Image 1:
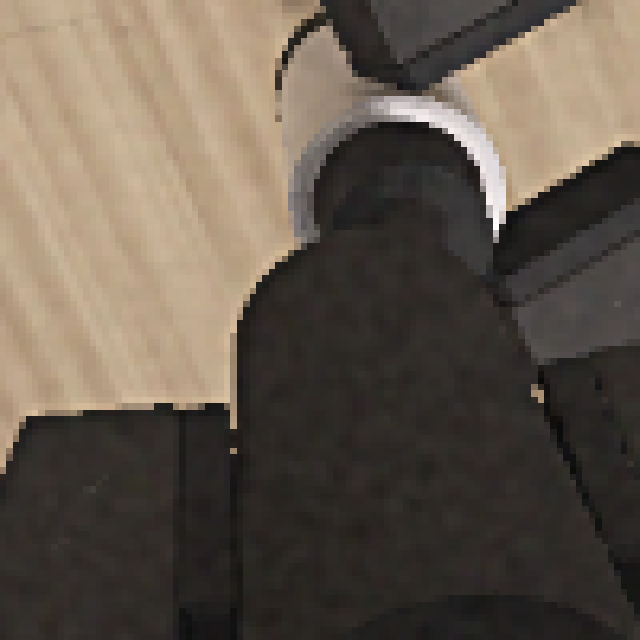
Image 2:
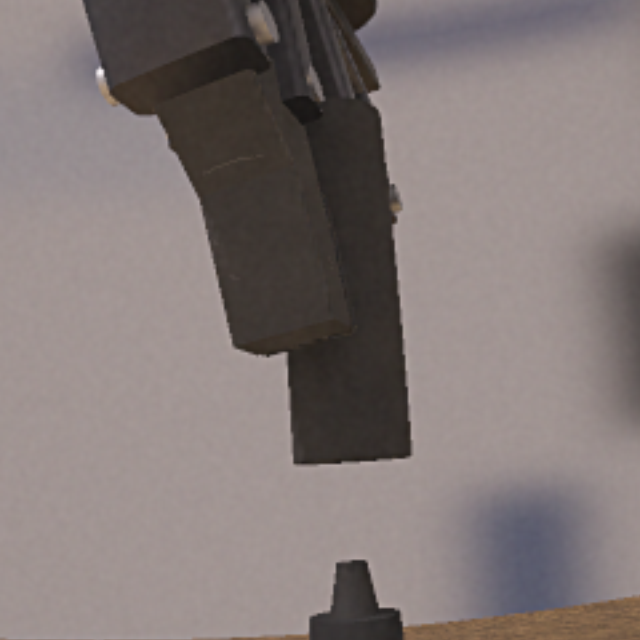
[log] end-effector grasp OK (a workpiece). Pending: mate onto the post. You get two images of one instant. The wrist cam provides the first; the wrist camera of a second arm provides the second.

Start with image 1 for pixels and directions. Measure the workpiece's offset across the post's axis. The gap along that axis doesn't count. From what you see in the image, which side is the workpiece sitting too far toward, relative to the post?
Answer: The left

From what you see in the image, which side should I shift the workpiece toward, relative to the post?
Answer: The right
